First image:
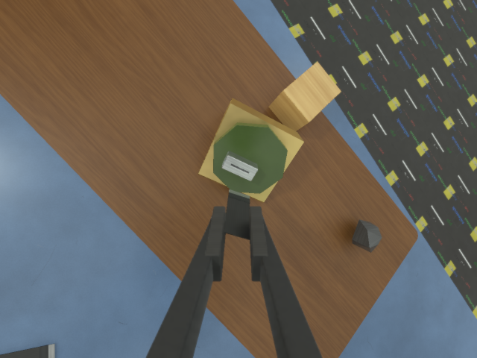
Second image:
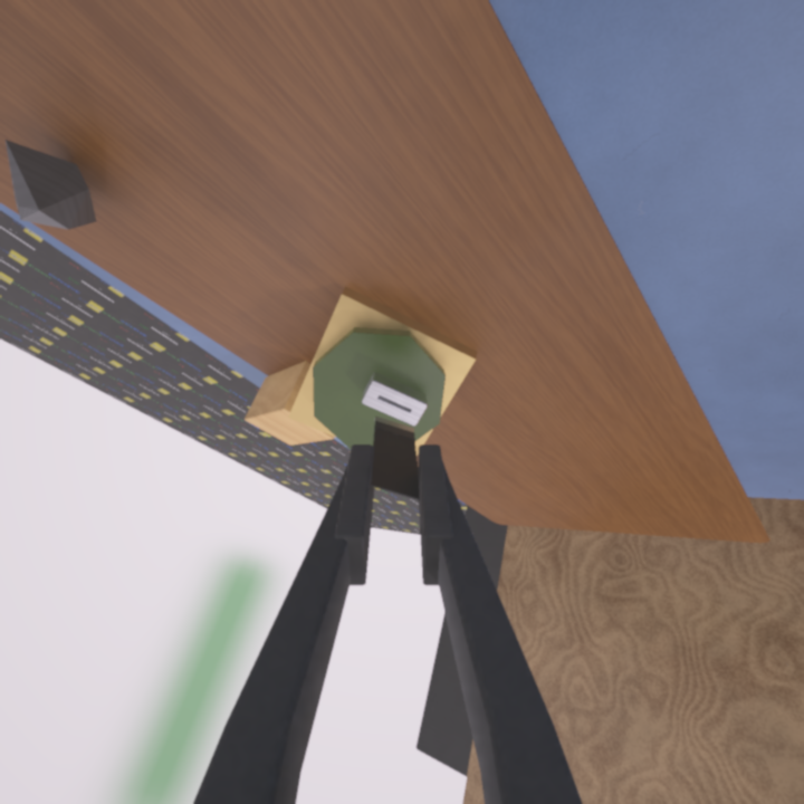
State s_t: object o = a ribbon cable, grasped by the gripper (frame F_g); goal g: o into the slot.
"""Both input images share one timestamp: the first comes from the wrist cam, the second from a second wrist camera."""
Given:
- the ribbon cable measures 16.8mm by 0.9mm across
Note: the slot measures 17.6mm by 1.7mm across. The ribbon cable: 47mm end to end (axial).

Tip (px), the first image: (239, 193)
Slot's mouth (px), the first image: (239, 168)
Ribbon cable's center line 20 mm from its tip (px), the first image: (238, 208)
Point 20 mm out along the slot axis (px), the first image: (239, 179)
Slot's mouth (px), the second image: (394, 404)
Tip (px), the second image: (394, 422)
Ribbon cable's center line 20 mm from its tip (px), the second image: (395, 448)
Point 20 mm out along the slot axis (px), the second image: (394, 424)
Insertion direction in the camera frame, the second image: [-0.01, -0.44, 0.90]
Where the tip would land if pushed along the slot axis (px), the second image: (394, 392)
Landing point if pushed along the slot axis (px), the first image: (240, 175)
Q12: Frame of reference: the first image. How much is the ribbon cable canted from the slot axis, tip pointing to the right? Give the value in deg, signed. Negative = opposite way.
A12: 1
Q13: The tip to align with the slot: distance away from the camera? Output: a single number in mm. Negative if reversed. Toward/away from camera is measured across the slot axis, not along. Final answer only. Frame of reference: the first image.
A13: -6.4
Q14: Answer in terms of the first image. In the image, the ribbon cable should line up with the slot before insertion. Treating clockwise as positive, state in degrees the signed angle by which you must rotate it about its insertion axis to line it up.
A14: +6°
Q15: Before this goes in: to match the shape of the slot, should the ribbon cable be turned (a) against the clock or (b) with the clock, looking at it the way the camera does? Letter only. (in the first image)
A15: b
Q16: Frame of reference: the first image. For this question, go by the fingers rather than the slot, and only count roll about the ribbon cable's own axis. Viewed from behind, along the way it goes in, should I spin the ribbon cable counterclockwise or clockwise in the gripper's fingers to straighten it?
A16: counterclockwise
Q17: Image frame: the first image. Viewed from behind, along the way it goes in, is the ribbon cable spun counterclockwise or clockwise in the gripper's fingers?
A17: clockwise
